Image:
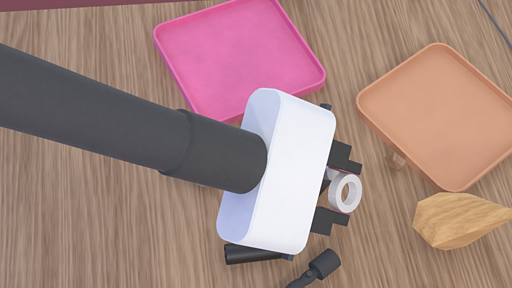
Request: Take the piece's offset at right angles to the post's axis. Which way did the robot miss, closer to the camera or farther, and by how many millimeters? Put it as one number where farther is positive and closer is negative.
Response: -4.0 mm
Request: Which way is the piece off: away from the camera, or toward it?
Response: toward
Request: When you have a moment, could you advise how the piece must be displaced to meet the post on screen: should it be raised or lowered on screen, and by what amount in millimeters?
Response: Raised, 15.7 mm
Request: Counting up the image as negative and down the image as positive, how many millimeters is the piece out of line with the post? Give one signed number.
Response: +15.7 mm
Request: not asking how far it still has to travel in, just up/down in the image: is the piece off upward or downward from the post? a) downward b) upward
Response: a
